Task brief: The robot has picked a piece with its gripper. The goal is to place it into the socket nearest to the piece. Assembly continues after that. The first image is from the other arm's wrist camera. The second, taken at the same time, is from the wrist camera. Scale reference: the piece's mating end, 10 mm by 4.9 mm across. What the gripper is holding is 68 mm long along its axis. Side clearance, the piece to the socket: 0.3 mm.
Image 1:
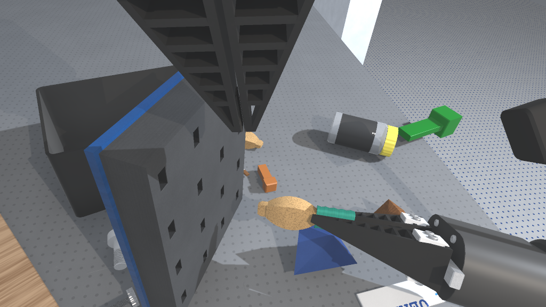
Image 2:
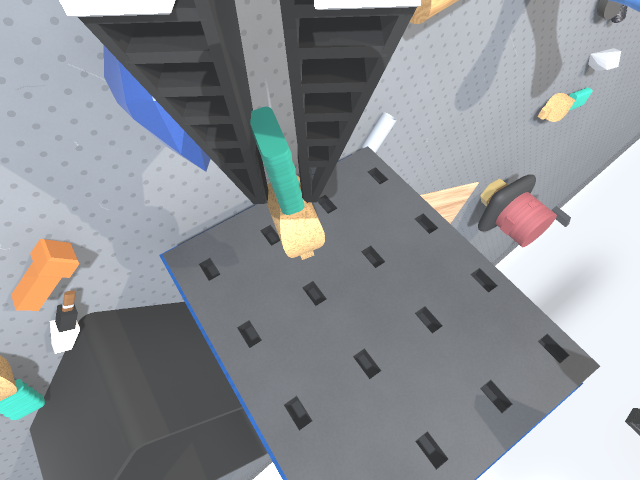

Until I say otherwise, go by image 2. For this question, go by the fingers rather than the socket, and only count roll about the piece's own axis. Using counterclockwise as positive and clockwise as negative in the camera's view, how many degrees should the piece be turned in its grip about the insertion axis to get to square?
-20.2°

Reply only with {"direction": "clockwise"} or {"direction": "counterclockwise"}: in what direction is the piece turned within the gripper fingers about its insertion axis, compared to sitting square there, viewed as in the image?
{"direction": "counterclockwise"}

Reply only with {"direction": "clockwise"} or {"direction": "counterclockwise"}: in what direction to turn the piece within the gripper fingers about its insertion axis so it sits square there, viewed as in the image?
{"direction": "clockwise"}

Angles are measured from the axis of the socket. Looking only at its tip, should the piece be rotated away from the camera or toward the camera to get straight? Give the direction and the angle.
Toward the camera, 6.6°

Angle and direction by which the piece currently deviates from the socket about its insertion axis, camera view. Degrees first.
13.8° clockwise

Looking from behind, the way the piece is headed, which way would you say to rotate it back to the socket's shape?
Counterclockwise.

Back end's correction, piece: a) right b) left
a

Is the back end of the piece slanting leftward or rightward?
It slants leftward.

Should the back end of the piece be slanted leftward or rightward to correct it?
It should be slanted rightward.

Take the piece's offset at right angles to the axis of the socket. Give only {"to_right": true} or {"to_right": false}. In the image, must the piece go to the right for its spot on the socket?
{"to_right": true}

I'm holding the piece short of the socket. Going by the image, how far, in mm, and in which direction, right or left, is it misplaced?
2.1 mm, left

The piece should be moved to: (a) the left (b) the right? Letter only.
b

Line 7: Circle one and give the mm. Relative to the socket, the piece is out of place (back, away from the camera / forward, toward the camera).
Back, away from the camera, 4.8 mm
